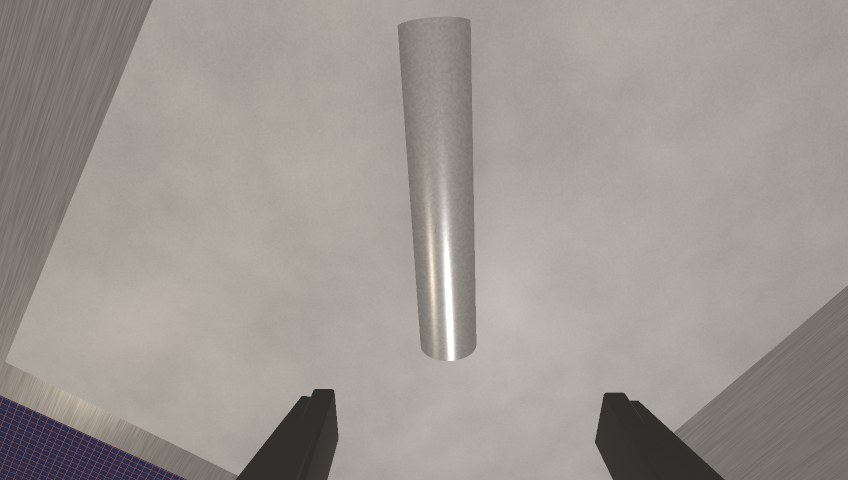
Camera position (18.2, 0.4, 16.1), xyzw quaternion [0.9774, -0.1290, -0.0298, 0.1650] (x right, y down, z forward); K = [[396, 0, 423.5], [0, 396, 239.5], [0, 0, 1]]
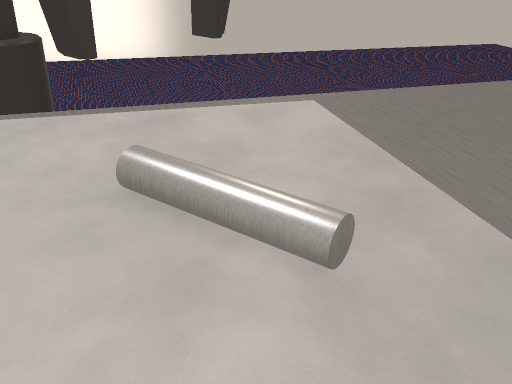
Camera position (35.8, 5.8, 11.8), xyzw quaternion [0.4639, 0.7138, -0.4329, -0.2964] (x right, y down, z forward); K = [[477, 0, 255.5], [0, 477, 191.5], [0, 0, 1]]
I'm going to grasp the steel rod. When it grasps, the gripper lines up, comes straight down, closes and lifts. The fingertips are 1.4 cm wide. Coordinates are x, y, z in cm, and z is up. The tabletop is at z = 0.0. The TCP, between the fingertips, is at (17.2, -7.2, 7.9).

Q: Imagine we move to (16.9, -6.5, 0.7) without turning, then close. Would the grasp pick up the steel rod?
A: Yes

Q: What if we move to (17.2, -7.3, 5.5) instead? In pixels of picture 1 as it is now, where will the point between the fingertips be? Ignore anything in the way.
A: (460, 359)

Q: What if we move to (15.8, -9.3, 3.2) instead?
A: (434, 373)
